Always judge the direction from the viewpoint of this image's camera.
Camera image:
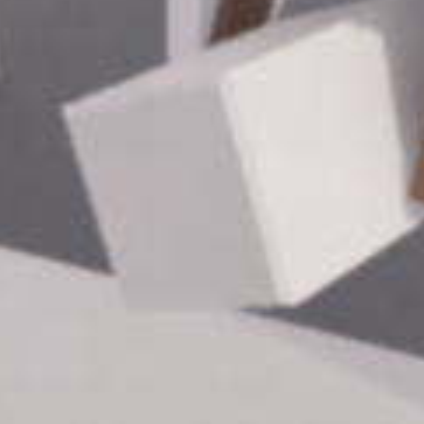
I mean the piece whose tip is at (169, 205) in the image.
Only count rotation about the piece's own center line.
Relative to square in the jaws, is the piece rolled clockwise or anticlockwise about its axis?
anticlockwise
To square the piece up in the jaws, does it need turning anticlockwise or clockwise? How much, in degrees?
20.3° clockwise
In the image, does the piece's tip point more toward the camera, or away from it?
toward
